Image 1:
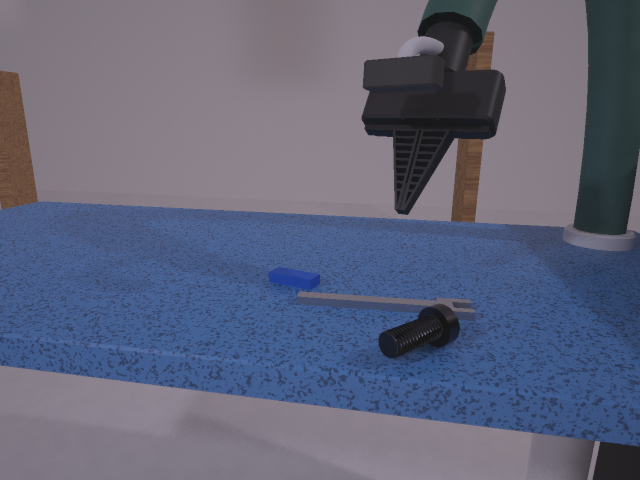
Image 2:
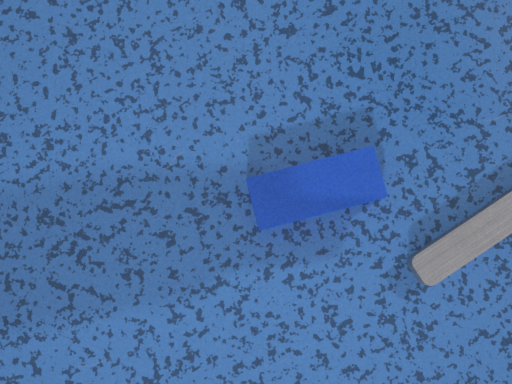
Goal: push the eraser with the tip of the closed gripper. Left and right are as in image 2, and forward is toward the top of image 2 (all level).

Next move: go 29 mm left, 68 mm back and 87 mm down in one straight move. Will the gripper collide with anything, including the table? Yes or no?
Yes
